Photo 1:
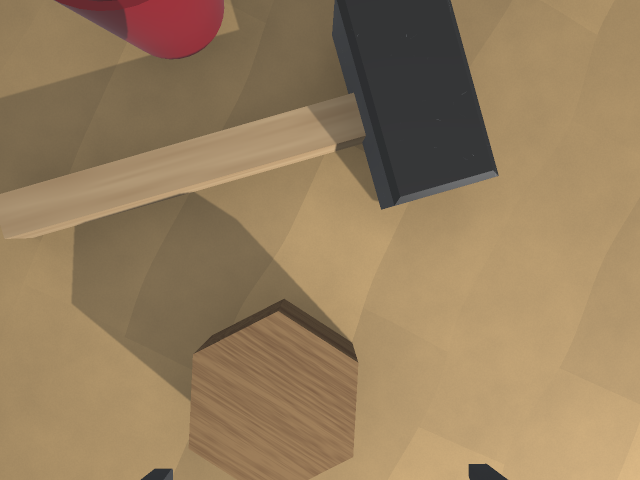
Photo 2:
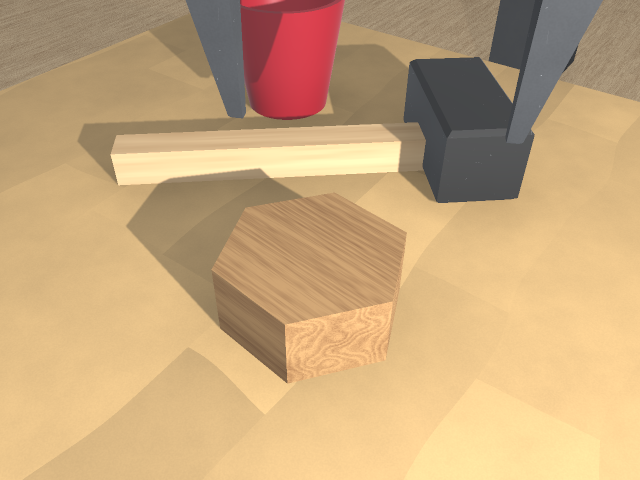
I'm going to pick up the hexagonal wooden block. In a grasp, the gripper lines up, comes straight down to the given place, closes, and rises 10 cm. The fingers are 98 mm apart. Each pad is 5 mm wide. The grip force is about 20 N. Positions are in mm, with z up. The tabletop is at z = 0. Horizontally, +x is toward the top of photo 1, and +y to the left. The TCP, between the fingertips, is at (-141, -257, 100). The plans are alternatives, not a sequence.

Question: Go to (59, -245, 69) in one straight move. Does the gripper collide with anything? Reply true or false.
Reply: true

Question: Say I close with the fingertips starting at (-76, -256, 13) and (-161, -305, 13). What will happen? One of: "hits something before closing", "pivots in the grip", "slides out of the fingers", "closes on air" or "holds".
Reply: closes on air

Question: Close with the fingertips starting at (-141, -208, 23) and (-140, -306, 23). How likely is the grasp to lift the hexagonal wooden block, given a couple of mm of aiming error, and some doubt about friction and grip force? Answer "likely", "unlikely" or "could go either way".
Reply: unlikely
